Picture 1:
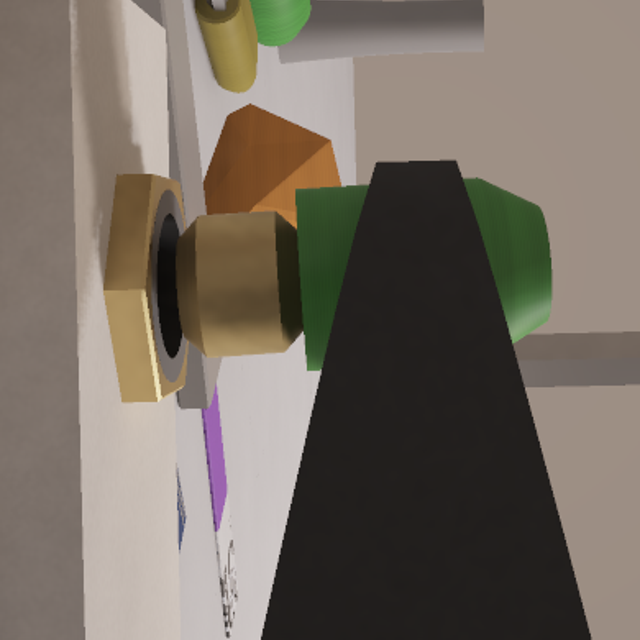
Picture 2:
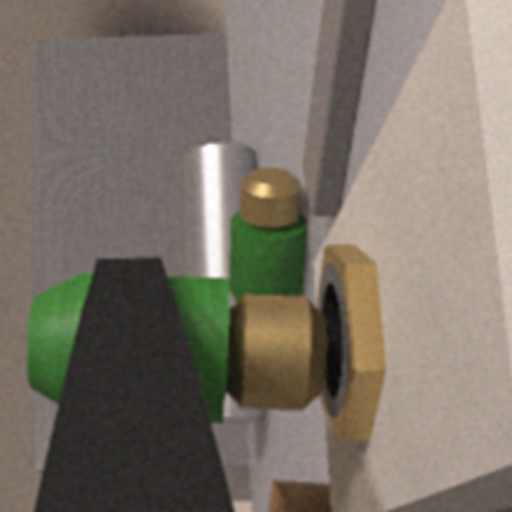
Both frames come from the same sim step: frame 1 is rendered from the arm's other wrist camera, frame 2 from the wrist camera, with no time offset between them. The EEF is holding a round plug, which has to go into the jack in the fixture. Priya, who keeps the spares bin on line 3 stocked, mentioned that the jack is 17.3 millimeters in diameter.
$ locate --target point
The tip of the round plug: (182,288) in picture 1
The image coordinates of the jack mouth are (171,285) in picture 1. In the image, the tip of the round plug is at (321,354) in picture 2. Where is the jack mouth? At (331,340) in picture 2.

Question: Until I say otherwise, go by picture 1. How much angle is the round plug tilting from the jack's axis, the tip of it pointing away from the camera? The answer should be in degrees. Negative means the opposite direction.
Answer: -5
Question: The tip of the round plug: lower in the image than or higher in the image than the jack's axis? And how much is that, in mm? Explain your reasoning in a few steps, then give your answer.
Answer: Tip at (182,288), jack at (171,285)
Gap along the axis ≈ 1.7 mm
Pushed straight in, it lands at (167,288)
Its miss has a component of 2.6 px toward the bottom of the picture
Scale that way ≈ 8.45 px/mm
Offset = 2.6 / 8.45 = 0.3 mm
=> Lower, 0.3 mm
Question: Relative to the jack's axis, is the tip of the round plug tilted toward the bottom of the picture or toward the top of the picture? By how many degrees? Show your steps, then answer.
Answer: Tip at (182,288)
30 mm back along its center line: (436,270)
If it were straight, that would be at (437,281)
The difference has a component of 10.9 px toward the top of the picture
At about 8.48 px/mm, that's 10.9 / 8.48 = 1.3 mm
Its rear end leans asin(1.3 / 30) = 2° that way, so its tip points toward the bottom of the picture
=> Down, 2 deg
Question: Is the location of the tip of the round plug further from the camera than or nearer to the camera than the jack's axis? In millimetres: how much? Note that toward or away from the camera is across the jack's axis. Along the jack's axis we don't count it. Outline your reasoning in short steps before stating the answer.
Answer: Picture 1: tip at (182,288), jack at (171,285)
Picture 2: tip at (321,354), jack at (331,340)
Let g be the gap along the axis, d the offset away from picture 1's camera, and s the offset downward in picture 1
s ≈ 0.3 mm
In picture 1 it looks 1.3 mm out along the axis: 0.98 g + 0.19 d = 1.3
In picture 2 it looks 2.1 mm across the axis (down is positive): -0.98 d - 0.22 s = 2.1
Solving: g = 1.8 mm, d = -2.2 mm
=> Nearer, 2.2 mm
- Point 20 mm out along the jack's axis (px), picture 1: (338,281)
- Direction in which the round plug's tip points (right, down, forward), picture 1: [-1.00, 0.07, -0.06]
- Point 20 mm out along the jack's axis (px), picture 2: (196,343)
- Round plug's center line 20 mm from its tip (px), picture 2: (184,348)
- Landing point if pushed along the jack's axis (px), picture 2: (332,354)
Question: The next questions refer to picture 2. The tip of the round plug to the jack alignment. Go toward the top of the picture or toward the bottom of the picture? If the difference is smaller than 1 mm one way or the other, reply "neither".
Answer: Up
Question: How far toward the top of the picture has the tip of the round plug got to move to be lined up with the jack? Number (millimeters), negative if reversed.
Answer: 2.1
